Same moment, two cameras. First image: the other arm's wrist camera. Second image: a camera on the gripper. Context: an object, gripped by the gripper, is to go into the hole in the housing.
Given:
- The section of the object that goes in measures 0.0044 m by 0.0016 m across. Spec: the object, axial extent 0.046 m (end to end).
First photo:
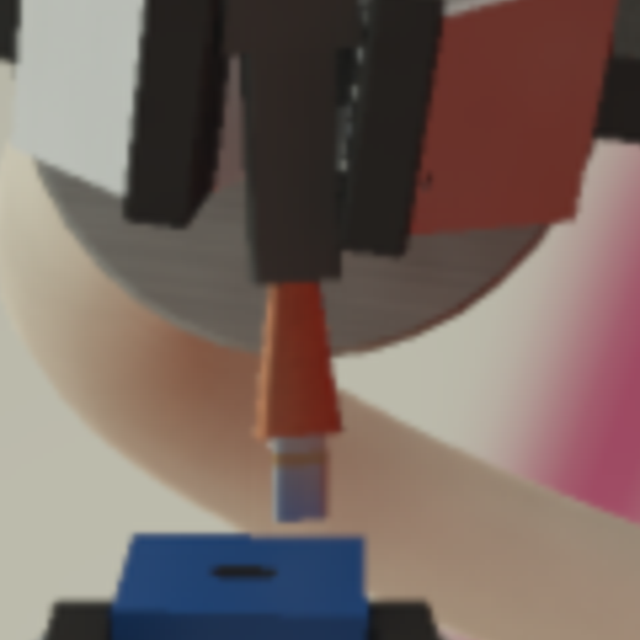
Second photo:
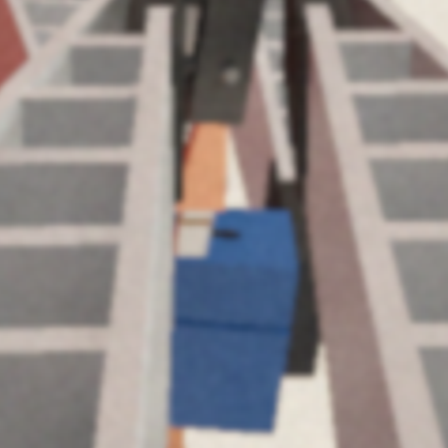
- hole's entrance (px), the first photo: x=243, y=572
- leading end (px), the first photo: x=300, y=518
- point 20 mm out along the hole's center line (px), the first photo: x=245, y=302
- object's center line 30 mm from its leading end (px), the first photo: x=289, y=109
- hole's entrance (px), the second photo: x=220, y=233
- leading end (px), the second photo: x=188, y=252
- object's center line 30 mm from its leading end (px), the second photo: x=229, y=19
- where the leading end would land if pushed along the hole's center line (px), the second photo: x=187, y=262
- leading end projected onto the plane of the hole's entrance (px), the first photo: x=300, y=534
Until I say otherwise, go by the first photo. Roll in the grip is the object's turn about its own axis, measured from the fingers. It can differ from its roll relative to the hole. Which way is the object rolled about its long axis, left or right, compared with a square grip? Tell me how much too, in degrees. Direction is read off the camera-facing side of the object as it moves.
Hard to tell from this view: probably between 2° right and 46° right. I'd look again from closer, or from another side.
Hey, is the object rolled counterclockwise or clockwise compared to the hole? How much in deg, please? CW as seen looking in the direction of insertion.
Unclear from this view: somewhere between 24° clockwise and 20° counterclockwise. I'd look again from closer, or from another side.
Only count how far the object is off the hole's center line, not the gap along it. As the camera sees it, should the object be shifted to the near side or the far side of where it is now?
the near side
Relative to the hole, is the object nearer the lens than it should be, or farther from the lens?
Farther
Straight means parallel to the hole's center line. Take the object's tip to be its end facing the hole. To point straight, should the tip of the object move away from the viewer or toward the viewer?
away
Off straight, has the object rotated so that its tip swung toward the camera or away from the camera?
Toward the camera
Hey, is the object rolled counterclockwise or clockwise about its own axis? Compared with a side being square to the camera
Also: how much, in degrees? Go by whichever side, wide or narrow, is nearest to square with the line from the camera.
Hard to tell from this view: somewhere between 14° clockwise and 30° counterclockwise. A closer look or another angle would help.
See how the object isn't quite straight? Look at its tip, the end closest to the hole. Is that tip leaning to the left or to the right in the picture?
Right
